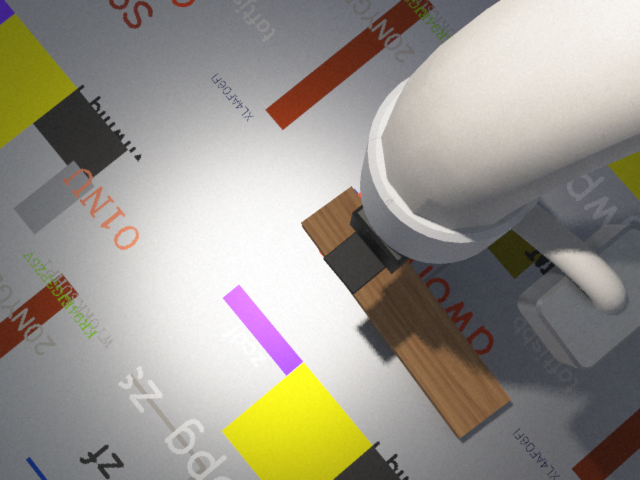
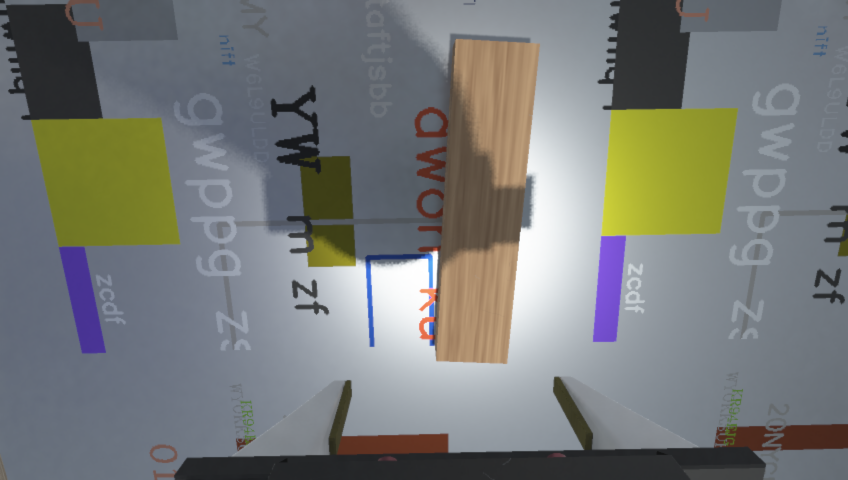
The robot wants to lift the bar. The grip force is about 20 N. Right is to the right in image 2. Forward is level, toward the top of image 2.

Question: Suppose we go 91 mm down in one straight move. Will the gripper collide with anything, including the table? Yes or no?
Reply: No
